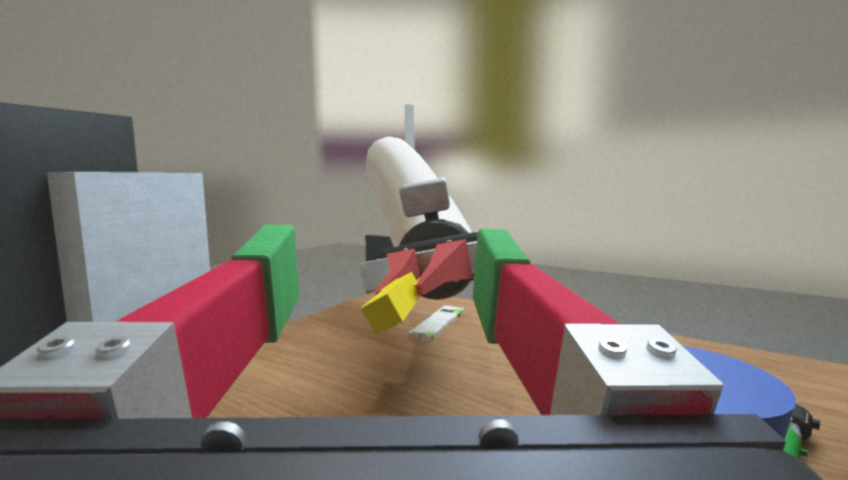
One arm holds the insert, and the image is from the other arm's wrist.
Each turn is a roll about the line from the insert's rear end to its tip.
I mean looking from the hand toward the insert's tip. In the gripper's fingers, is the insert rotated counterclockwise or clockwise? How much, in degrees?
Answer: Clockwise, 19 degrees
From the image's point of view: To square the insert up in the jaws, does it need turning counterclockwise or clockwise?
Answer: Clockwise
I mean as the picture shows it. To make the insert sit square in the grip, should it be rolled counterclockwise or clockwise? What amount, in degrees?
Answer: Clockwise, 19 degrees
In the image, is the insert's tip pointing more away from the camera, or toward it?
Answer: Toward
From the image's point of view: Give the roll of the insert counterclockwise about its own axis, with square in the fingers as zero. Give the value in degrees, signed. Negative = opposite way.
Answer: +19
